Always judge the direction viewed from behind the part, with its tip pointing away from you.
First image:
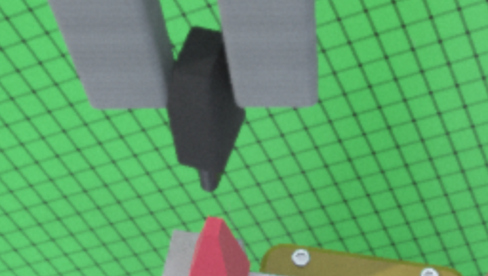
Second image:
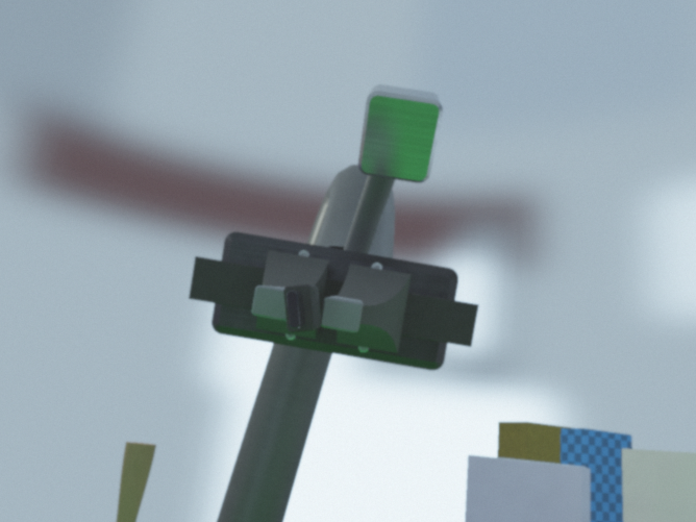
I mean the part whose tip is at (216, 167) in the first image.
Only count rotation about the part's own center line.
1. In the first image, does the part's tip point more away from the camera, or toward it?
away
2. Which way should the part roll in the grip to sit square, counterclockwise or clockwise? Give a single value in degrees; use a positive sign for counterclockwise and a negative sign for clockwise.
15
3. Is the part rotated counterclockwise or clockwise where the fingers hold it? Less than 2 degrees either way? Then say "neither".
clockwise
